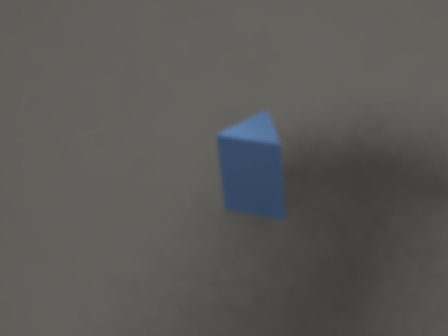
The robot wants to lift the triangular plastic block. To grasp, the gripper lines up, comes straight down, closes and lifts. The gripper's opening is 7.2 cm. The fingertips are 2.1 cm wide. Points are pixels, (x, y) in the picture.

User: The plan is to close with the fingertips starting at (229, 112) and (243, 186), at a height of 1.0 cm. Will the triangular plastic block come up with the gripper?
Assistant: No
